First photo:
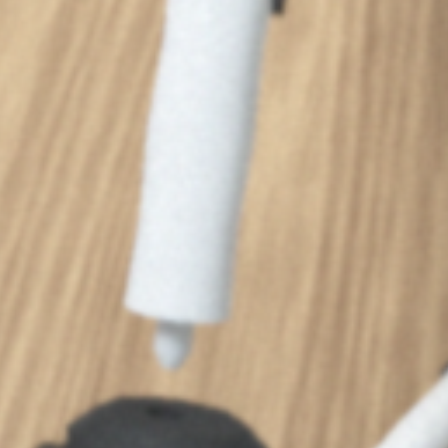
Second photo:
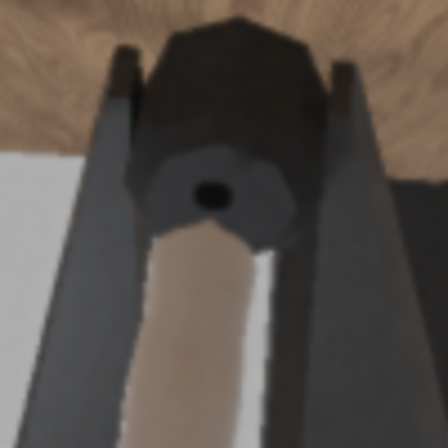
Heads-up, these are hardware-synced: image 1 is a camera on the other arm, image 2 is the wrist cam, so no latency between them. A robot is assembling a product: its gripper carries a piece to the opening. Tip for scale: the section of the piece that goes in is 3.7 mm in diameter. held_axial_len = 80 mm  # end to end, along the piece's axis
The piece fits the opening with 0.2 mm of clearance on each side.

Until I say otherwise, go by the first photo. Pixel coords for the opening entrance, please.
[164, 412]
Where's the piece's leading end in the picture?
[170, 367]
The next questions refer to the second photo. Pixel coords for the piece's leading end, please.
[208, 227]
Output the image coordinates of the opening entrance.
[213, 196]
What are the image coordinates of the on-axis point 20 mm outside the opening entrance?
[191, 344]
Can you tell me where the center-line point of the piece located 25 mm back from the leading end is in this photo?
[179, 425]
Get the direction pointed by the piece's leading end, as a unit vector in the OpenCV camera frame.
[0.07, -0.70, 0.71]
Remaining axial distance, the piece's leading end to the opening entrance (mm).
4.5 mm
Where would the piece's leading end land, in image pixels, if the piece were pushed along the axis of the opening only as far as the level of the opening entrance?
[213, 196]
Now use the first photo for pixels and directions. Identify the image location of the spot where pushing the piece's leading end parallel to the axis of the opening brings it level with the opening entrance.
[164, 412]
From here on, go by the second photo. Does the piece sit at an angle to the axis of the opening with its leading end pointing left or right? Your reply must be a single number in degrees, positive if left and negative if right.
0.0
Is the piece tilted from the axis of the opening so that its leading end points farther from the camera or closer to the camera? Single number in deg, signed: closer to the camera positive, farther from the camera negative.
0.0
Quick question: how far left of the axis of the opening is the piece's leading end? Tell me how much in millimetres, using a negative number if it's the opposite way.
0.0
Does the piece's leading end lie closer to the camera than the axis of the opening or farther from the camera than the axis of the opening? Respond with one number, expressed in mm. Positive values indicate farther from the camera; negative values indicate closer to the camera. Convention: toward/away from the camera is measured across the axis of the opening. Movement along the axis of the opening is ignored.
0.0
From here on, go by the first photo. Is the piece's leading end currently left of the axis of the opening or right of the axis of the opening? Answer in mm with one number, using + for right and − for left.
0.0
